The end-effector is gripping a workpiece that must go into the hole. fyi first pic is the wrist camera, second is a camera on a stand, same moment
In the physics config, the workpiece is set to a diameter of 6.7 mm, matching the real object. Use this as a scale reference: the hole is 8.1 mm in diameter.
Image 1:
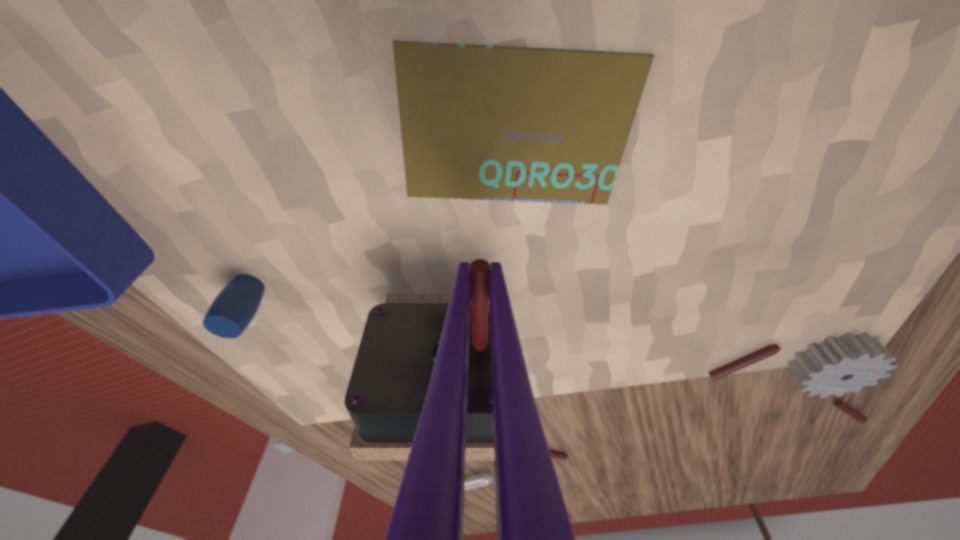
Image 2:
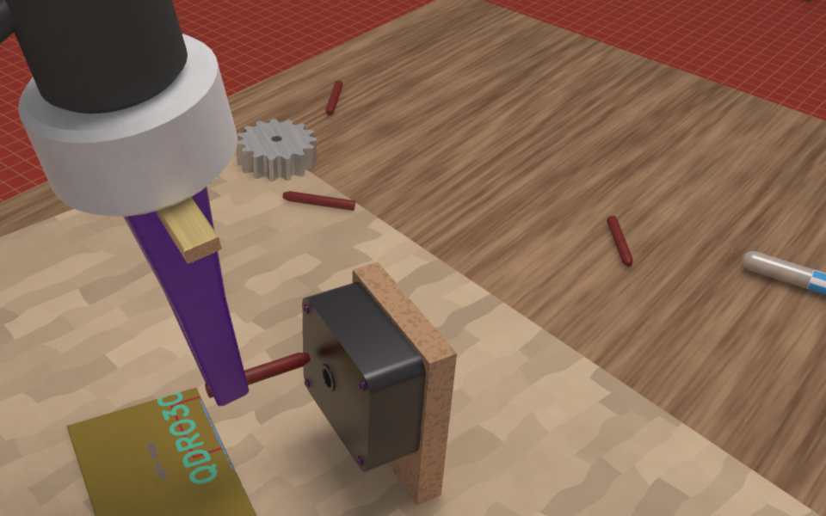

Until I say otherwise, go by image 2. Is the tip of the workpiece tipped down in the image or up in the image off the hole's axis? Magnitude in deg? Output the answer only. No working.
0°
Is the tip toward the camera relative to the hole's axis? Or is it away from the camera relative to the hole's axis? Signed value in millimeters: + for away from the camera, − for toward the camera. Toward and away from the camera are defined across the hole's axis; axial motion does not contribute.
10.9
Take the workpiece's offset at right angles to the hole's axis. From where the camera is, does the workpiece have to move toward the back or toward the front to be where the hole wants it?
front
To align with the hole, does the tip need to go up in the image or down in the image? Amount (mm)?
Down, 11.3 mm
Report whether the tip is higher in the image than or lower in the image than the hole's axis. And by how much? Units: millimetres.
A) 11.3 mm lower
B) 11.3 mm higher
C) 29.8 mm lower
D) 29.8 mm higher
B
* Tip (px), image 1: (479, 347)
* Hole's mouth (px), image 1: (443, 349)
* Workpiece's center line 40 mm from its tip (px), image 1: (479, 279)
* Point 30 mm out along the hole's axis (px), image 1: (437, 301)
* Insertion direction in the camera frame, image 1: [0.00, 0.74, 0.68]
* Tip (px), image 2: (308, 356)
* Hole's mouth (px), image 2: (326, 378)
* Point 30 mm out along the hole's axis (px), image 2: (261, 400)
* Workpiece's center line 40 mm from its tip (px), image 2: (222, 385)
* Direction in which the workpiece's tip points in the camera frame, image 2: [0.87, -0.26, 0.43]
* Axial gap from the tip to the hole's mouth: 1.2 mm
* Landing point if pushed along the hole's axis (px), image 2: (311, 356)
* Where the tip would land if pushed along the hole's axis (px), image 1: (479, 349)
